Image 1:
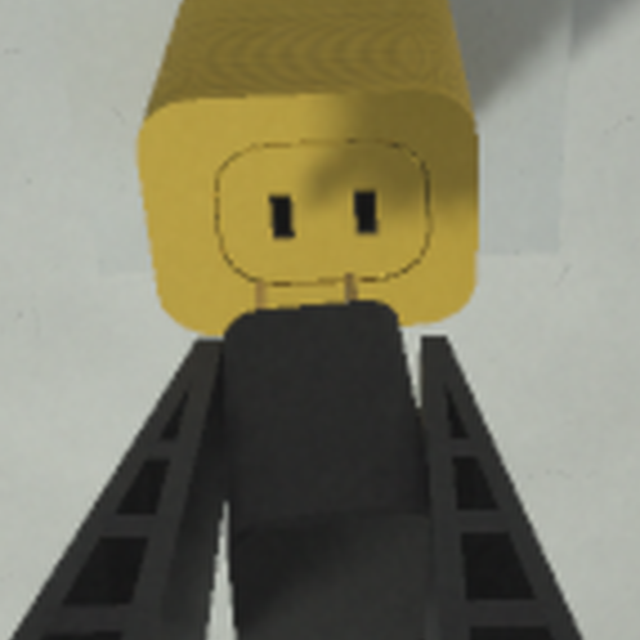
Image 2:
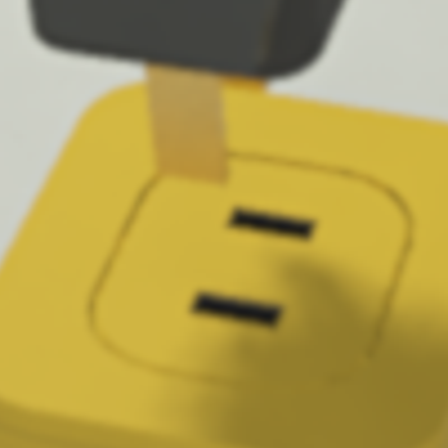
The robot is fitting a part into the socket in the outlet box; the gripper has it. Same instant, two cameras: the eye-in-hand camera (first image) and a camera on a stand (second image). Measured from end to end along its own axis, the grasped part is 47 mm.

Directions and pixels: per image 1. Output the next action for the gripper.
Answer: Tilt the part's back end 5.9 deg to the left and 2.6 deg toward the viewer, pivoting on its tip. Shift the part 2.4 mm to the right and 4.8 mm toward the viewer. Then slide it straight in.

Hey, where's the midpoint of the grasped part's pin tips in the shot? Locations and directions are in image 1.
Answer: (304, 292)

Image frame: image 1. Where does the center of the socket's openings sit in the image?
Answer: (323, 214)

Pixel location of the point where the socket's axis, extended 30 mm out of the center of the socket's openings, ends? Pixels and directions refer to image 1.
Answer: (320, 352)

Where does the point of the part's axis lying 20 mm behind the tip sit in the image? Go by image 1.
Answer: (316, 398)

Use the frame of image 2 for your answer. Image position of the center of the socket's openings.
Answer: (254, 265)

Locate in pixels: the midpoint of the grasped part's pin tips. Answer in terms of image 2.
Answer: (214, 131)

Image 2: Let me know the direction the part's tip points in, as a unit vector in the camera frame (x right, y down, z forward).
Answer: [0.07, 0.73, 0.68]

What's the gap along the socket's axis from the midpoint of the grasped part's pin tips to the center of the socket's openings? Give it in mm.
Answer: 12.3 mm

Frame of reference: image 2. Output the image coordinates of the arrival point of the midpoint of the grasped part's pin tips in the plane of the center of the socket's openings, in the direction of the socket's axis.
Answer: (214, 238)

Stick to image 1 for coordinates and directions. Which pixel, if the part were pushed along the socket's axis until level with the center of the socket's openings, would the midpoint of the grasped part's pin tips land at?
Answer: (307, 240)

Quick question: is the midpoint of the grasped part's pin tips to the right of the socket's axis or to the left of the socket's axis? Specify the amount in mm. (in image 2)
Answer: 3.7 mm left
